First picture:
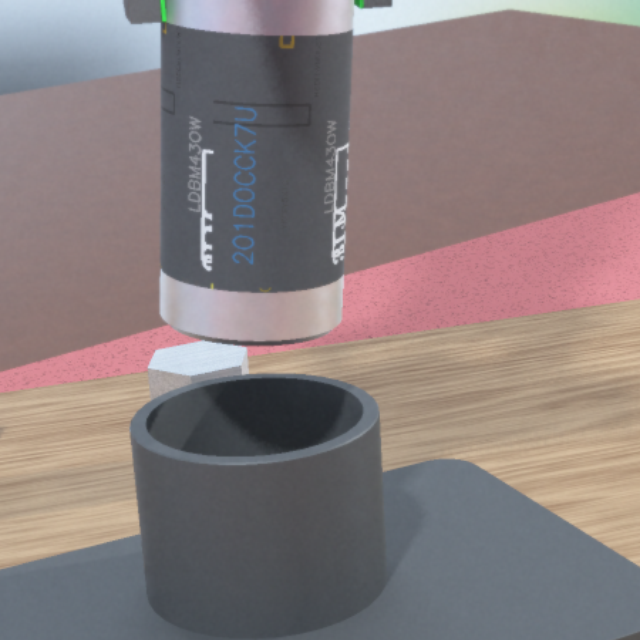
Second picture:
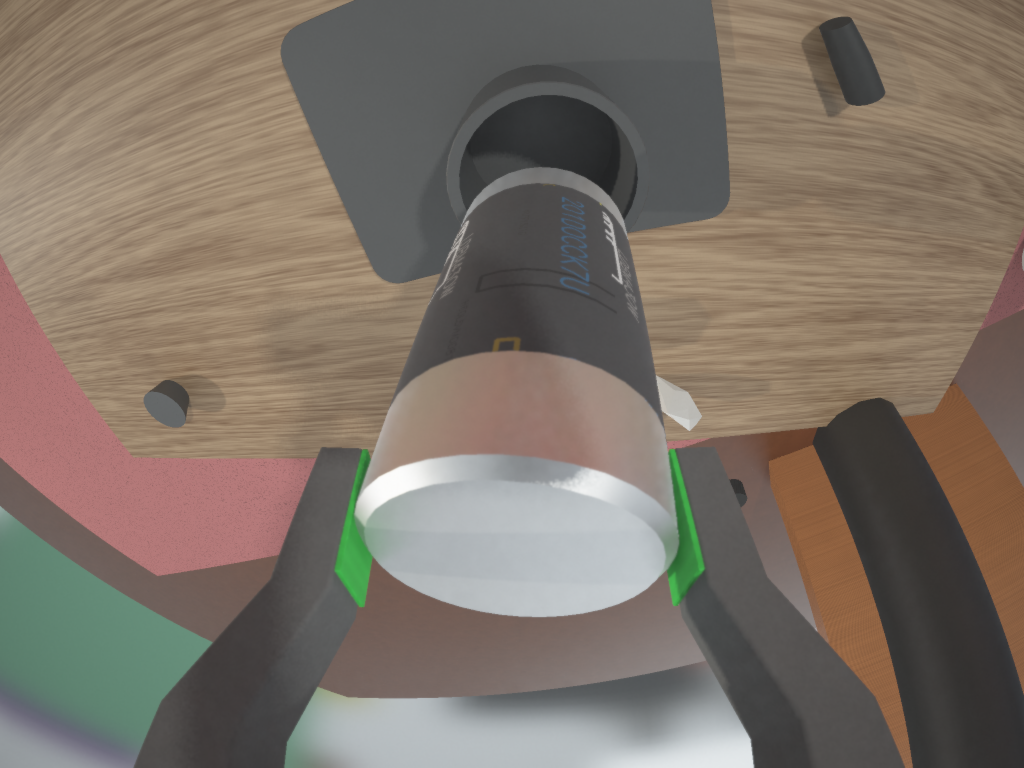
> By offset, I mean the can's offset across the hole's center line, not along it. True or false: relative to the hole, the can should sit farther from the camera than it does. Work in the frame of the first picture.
False

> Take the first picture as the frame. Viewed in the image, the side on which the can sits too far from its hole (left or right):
Right

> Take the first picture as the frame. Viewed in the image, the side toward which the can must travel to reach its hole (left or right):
Left

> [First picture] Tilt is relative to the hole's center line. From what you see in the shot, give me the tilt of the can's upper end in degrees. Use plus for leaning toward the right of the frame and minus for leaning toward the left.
5°

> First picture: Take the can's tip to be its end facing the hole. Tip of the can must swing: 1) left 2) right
2
